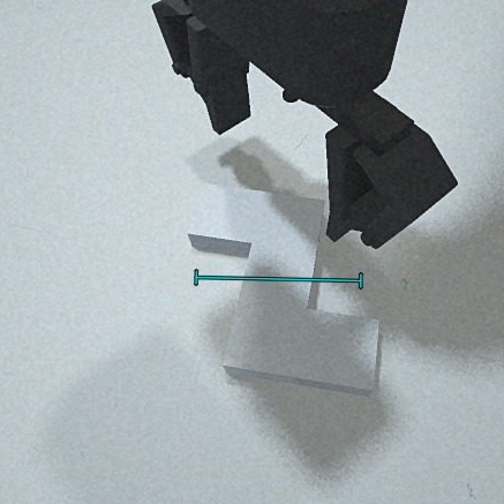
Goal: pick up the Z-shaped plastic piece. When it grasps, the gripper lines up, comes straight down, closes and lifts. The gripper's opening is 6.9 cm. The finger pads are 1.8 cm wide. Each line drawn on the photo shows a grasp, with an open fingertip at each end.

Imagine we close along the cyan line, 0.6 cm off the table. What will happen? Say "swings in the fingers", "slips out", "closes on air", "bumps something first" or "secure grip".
secure grip
